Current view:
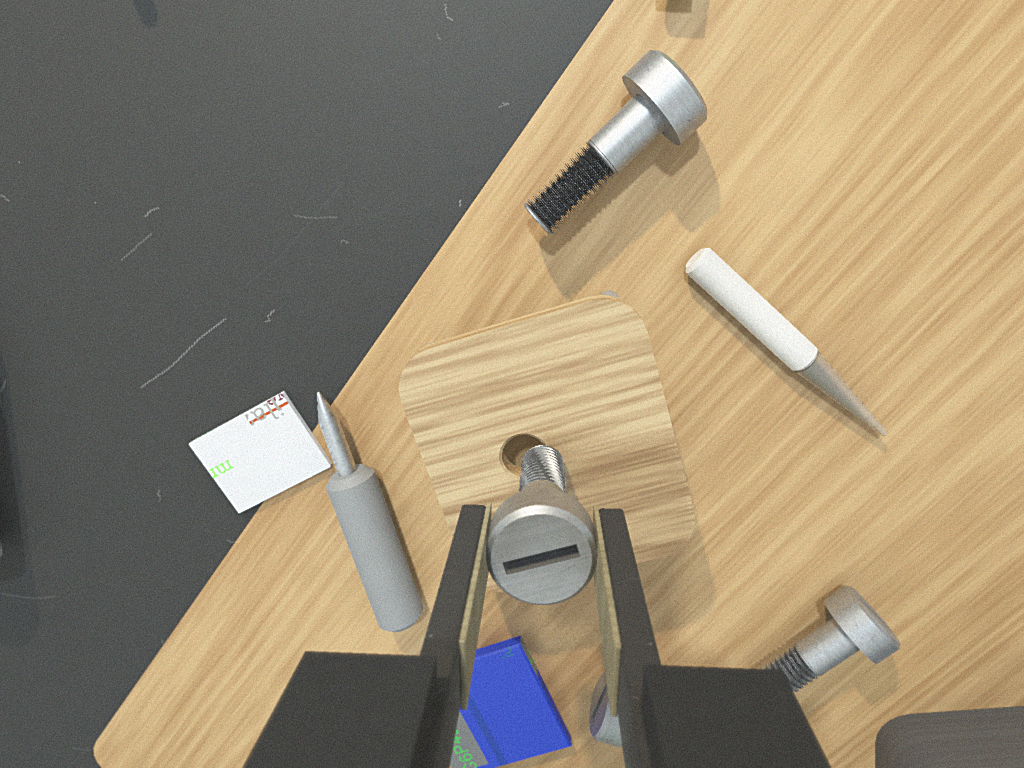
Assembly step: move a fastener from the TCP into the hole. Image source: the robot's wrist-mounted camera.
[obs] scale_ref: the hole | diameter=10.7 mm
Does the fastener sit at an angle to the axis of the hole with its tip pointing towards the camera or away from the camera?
away
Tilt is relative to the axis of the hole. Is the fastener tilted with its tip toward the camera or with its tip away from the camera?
It's tilted 1.9° with its tip away from the camera.
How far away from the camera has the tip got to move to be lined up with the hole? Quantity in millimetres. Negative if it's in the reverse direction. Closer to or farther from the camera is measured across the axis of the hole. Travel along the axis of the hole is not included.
-1
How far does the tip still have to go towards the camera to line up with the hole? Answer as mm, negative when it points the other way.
1
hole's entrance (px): [524, 457]
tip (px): [542, 464]
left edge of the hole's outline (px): [501, 455]
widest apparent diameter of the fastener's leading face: 42 px
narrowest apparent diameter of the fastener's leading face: 38 px
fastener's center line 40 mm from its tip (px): [541, 555]
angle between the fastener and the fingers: 0.0 deg
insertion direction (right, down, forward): [0.06, -0.30, 0.95]
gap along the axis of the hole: 2 mm
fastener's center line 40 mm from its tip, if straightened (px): [539, 562]
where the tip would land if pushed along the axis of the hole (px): [543, 461]
